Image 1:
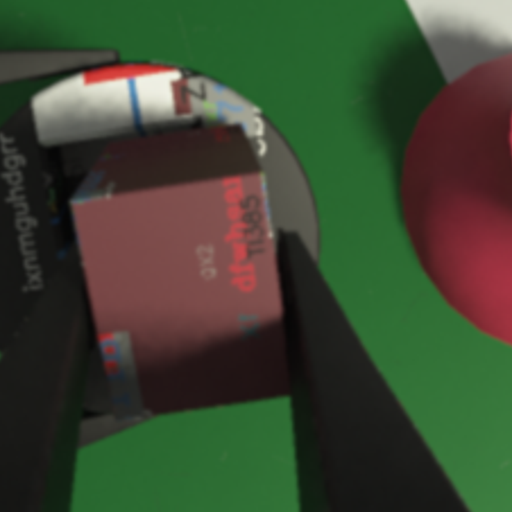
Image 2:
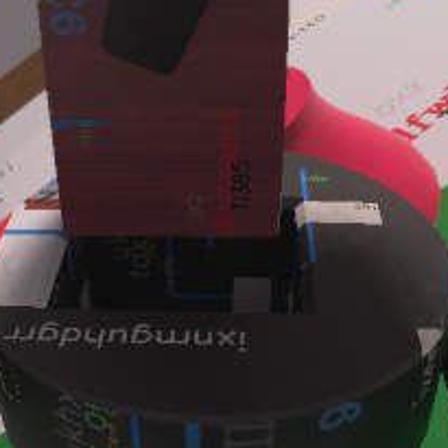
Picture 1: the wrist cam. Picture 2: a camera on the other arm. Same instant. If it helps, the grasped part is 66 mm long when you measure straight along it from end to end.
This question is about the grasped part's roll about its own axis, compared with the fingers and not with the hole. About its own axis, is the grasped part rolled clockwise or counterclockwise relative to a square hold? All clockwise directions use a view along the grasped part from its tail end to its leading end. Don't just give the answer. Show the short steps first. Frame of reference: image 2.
Across its leading end, its midline runs from (77,192) to (275,193)
Square in the fingers, that would run from (81,183) to (274,203)
So it's rolled about 10° counterclockwise
=> counterclockwise

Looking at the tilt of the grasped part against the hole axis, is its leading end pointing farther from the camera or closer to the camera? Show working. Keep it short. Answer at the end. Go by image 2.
Leading end at (175,192)
20 mm back along its center line: (172,102)
If it were straight, that would be at (173,100)
The difference has a component of 2.2 px closer to the camera
At about 2.03 px/mm, that's 2.2 / 2.03 = 1.1 mm
Its tail end leans asin(1.1 / 20) = 3° that way, so its leading end points farther from the camera
=> farther

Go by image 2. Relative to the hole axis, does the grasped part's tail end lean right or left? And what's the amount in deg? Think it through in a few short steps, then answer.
Leading end at (175,192)
20 mm back along its center line: (172,102)
If it were straight, that would be at (173,100)
The difference has a component of 0.3 px left
At about 5.31 px/mm, that's 0.3 / 5.31 = 0.1 mm
Its tail end leans asin(0.1 / 20) = 0° that way
=> 0°

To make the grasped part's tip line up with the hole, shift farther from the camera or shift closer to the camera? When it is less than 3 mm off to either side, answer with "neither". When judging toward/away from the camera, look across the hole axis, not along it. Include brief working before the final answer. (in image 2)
Image 2: leading end at (175,192), hole at (180,247)
Image 1: leading end at (188,213), hole at (134,225)
Let g be the gap along the axis, d the offset away from image 2's camera, and s the offset to the right in image 2
s ≈ -0.6 mm
In image 2 it looks 10.9 mm out along the axis: 0.84 g + 0.54 d = 10.9
In image 1 it looks 12.7 mm across the axis (right is positive): 0.95 d + 0.31 s = 12.7
Solving: g = 4.3 mm, d = 13.6 mm
=> closer

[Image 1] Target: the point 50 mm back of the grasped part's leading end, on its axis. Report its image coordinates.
(186,275)

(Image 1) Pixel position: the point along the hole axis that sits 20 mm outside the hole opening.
(133,245)

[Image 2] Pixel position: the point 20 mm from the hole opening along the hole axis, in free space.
(177,152)

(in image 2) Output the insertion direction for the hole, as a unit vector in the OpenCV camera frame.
[0.00, 0.81, 0.58]

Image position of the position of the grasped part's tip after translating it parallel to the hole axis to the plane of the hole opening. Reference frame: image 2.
(176,211)

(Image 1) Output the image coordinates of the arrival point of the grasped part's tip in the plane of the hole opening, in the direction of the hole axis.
(187,210)

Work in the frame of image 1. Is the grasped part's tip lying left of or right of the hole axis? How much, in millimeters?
right, 13.0 mm

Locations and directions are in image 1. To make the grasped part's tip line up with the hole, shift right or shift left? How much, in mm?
left, 13.0 mm
